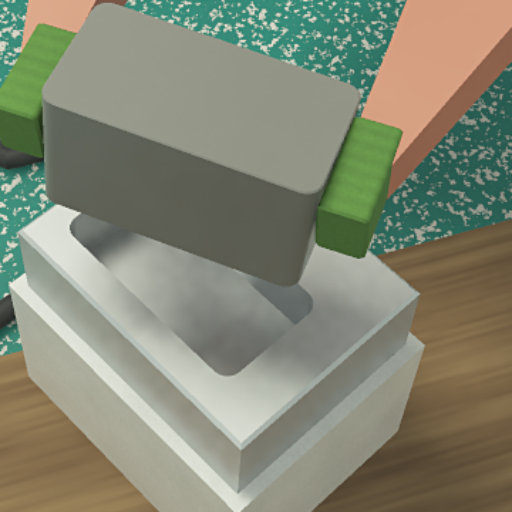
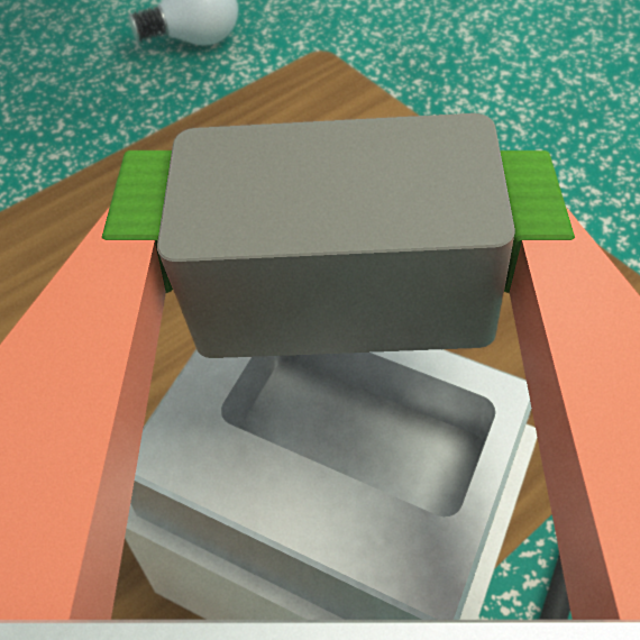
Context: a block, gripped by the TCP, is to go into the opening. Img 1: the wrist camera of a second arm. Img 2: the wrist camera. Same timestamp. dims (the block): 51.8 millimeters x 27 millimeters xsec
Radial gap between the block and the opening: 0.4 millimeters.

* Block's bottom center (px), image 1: (192, 192)
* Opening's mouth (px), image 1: (189, 264)
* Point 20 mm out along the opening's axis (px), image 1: (189, 212)
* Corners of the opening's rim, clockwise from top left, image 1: (62, 226), (156, 158), (320, 303), (226, 382)
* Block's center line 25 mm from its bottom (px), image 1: (201, 107)
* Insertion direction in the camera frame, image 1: [-0.03, 0.55, 0.84]
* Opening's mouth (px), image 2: (357, 409)
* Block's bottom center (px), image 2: (343, 287)
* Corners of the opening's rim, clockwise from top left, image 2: (276, 316), (500, 402), (455, 523), (214, 417)
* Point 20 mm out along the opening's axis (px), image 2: (357, 358)
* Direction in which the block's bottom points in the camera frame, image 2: [0.07, 0.62, 0.78]
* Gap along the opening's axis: 35 mm
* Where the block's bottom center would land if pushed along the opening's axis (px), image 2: (345, 388)
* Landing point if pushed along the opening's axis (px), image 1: (191, 287)
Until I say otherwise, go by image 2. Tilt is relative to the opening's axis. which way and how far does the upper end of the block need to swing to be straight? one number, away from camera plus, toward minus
+3°
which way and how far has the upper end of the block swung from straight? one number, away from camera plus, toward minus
-3°
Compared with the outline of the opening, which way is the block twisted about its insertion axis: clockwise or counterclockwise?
It's twisted counterclockwise.
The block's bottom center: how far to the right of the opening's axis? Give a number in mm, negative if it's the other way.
-3
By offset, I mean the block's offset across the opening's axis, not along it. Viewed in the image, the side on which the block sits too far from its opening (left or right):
Left
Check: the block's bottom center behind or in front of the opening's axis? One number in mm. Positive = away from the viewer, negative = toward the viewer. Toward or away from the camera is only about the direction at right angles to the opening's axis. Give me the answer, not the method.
5
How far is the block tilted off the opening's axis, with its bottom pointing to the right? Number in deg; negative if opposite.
3
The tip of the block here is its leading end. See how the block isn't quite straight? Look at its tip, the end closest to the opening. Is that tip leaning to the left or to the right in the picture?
Right
